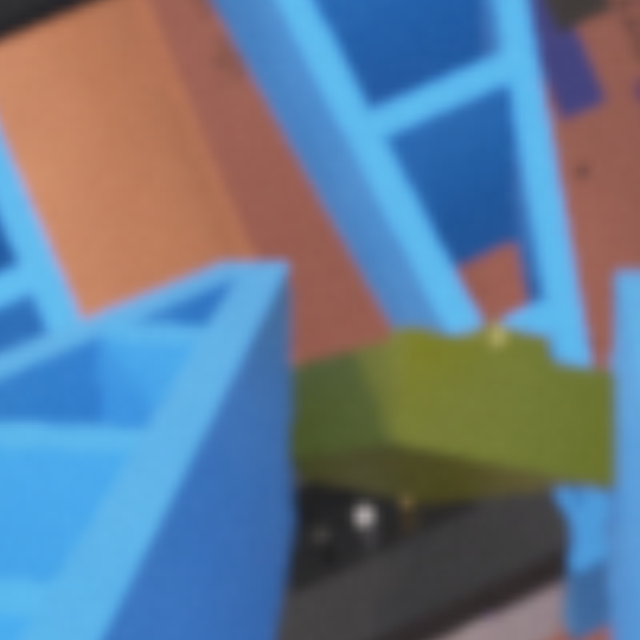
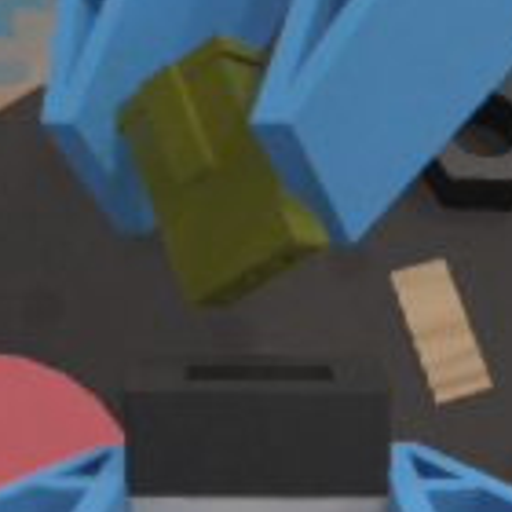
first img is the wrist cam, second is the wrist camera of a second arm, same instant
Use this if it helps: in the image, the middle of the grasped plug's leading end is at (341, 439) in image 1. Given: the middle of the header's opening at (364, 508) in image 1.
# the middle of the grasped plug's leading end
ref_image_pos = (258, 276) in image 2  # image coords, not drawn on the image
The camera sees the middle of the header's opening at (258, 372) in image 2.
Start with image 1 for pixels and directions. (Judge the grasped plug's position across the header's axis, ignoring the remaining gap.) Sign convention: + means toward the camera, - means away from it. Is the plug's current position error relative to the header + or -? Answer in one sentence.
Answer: The error is -.
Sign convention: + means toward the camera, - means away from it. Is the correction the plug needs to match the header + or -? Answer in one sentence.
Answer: The correction is +.
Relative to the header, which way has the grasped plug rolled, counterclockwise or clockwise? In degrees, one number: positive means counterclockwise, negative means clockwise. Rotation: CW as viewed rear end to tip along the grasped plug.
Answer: -31
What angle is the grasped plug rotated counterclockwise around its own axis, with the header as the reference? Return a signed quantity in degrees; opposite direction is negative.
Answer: -31
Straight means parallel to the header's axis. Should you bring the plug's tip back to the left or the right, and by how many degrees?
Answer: The right, 27°
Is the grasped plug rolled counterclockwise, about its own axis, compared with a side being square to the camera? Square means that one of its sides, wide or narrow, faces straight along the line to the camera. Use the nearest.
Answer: no
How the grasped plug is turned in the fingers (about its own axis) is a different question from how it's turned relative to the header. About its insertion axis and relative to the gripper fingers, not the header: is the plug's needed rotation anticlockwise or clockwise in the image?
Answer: anticlockwise
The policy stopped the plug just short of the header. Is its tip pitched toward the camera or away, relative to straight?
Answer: Its tip is pitched away from the camera.
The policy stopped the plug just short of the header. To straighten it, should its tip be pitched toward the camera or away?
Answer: Its tip should be pitched toward the camera.
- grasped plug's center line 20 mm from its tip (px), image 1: (519, 409)
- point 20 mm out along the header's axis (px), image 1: (344, 401)
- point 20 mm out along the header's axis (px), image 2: (258, 141)
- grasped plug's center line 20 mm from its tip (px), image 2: (181, 79)
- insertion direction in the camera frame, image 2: [-0.01, 0.99, 0.11]
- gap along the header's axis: 8.6 mm
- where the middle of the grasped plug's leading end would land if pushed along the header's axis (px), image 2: (259, 376)
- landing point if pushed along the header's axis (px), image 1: (350, 483)
